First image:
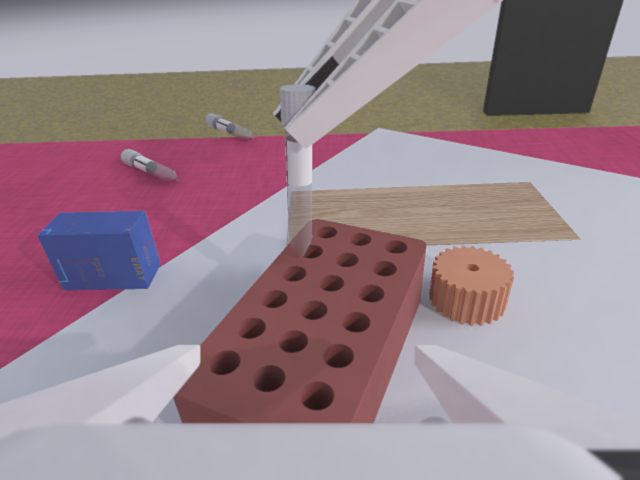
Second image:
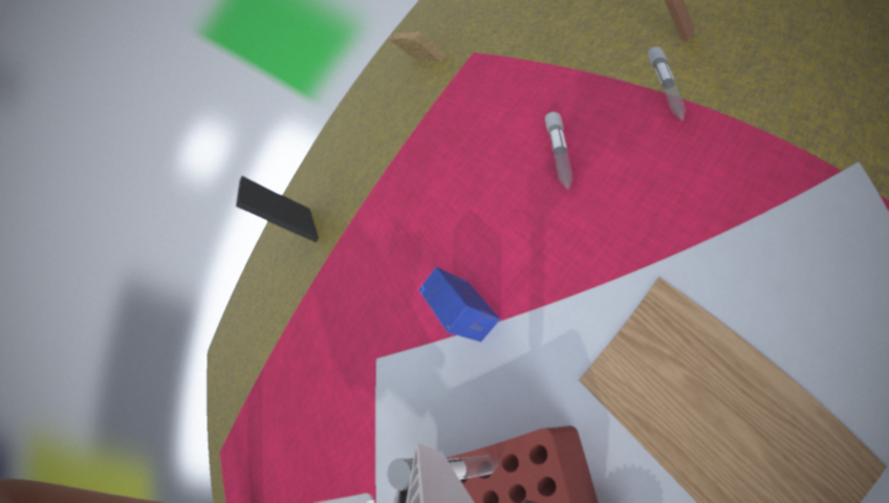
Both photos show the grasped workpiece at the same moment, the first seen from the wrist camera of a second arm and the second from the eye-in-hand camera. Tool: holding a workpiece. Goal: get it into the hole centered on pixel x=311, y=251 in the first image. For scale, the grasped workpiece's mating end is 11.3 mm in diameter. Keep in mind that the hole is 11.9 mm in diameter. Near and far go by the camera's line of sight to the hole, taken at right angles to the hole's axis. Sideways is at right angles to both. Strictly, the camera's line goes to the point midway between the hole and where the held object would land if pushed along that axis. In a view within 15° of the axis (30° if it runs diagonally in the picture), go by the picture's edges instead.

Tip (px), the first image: (300, 255)
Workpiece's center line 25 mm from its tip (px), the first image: (299, 209)
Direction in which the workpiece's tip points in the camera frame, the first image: [-0.01, 0.86, 0.50]
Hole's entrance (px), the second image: (510, 463)
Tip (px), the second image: (496, 463)
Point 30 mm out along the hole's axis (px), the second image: (478, 468)
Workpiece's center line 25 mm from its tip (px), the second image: (472, 466)
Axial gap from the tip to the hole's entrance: 2 mm
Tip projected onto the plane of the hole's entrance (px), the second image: (498, 462)
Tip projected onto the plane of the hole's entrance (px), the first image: (301, 259)

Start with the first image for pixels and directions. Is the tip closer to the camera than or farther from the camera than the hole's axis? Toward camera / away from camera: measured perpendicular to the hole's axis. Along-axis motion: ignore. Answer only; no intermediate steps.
Closer

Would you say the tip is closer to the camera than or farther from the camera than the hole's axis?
Closer

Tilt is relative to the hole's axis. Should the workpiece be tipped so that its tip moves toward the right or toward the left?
Its tip should move toward the right.

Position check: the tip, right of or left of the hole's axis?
Left

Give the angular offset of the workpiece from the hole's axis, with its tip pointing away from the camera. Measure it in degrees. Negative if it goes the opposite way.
-4

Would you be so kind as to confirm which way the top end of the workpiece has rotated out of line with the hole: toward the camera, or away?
Away
